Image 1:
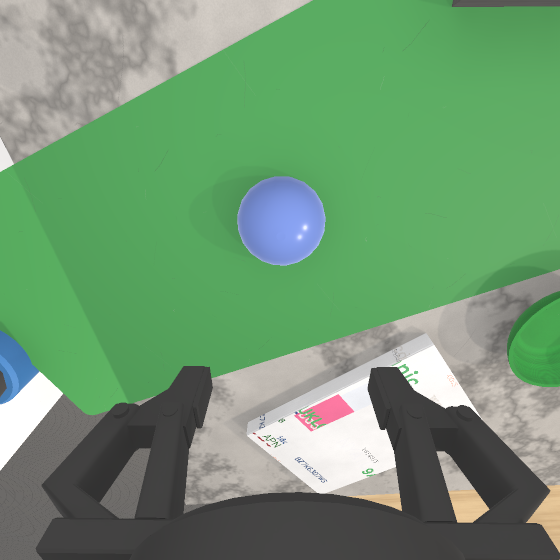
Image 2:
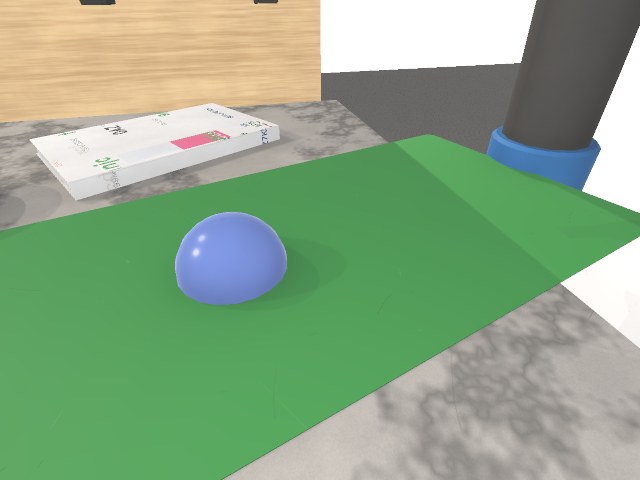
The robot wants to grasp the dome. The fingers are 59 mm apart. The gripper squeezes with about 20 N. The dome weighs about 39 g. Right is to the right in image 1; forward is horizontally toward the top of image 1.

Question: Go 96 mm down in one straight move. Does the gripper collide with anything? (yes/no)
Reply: no
